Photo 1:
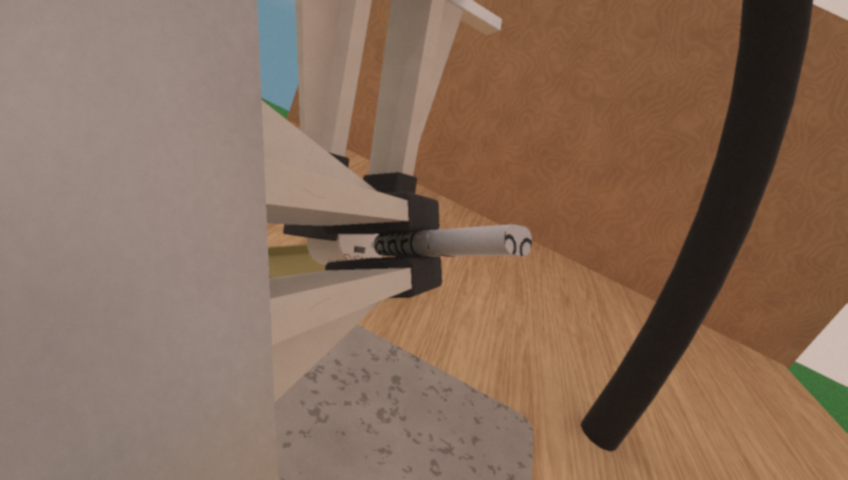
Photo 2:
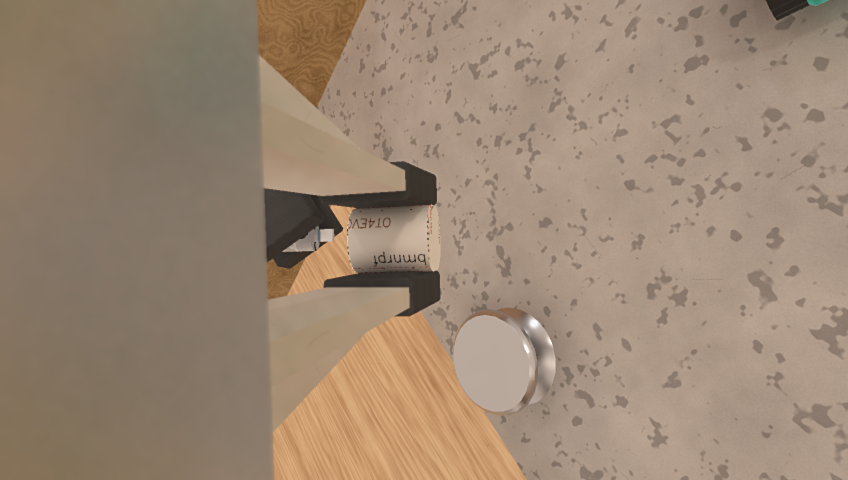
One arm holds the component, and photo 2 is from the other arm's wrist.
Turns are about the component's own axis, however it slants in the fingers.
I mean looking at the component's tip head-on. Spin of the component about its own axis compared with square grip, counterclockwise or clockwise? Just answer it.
Counterclockwise
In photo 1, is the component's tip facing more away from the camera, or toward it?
Away
